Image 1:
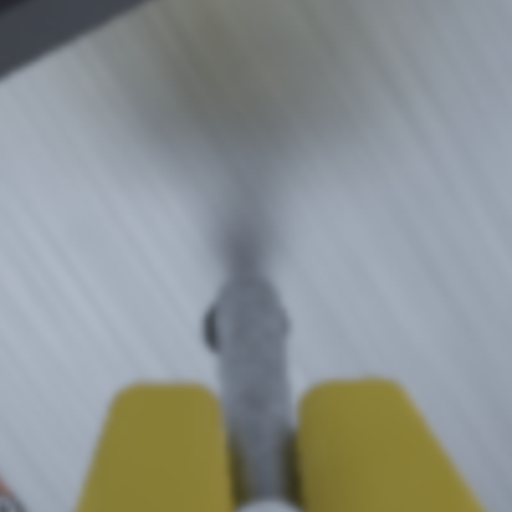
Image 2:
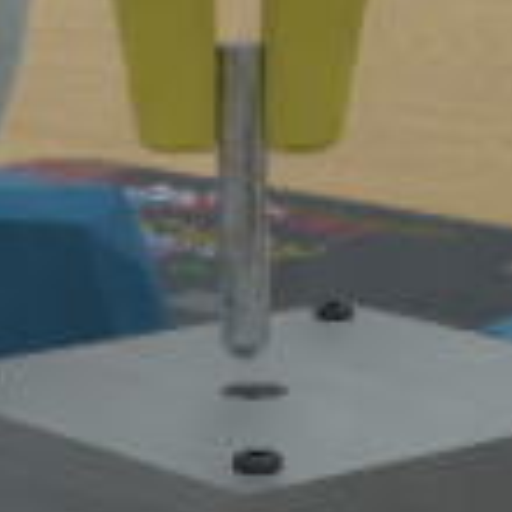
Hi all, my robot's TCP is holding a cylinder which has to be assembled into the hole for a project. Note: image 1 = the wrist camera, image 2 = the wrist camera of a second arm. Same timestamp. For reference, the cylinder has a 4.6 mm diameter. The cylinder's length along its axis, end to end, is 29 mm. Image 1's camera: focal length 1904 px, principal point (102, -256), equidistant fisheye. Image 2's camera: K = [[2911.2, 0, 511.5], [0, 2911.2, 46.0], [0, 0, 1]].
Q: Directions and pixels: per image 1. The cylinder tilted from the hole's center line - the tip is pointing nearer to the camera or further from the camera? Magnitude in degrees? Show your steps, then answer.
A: If it were straight, the cylinder would be seen about 30° from end-on
It's seen about 29° from end-on
Its tail end leans 30 - 29 = 1° nearer to the camera, so its tip points further from the camera
Answer: further, 1 deg
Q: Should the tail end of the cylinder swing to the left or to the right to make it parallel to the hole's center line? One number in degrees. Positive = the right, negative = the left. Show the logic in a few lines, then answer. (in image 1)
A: Tip at (247, 288)
20 mm back along its center line: (259, 446)
If it were straight, that would be at (266, 447)
The difference has a component of 7.0 px to the left
At about 16.47 px/mm, that's 7.0 / 16.47 = 0.4 mm
Its tail end leans asin(0.4 / 20) = 1° that way, so its tip points to the right
Answer: 1
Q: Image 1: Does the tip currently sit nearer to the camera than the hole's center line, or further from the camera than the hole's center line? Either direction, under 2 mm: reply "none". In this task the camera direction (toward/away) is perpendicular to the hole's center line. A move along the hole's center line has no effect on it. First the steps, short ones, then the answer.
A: Image 1: tip at (247, 288), hole at (245, 328)
Image 2: tip at (246, 359), hole at (254, 391)
Let g be the gap along the axis, d the offset away from image 1's camera, and s the offset to the right in image 1
s ≈ 0.5 mm
In image 1 it looks -2.8 mm out along the axis: 0.51 g + 0.86 d = -2.8
In image 2 it looks 2.8 mm out along the axis: 0.97 g - 0.22 d + 0.06 s = 2.8
Solving: g = 1.9 mm, d = -4.4 mm
Answer: nearer
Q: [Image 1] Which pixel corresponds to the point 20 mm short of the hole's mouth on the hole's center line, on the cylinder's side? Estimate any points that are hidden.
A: (264, 486)
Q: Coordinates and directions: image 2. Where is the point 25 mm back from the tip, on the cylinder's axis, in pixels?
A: (240, 88)
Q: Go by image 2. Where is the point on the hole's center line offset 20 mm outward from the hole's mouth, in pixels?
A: (254, 171)
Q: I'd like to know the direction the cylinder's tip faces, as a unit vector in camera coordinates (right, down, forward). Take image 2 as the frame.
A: [0.01, 0.99, 0.12]
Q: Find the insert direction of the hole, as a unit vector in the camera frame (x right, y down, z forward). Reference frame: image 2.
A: [-0.01, 0.99, 0.11]
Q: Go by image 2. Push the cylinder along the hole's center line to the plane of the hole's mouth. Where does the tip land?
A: (246, 380)
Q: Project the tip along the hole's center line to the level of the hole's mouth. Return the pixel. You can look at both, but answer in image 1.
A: (245, 275)
